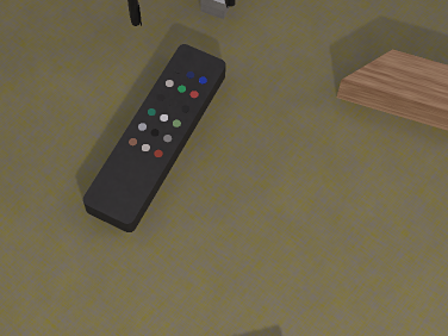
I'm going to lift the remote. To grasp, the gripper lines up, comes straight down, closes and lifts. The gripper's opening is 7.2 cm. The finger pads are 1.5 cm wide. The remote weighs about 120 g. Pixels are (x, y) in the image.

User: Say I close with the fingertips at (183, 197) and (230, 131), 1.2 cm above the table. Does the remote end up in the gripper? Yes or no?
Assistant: No
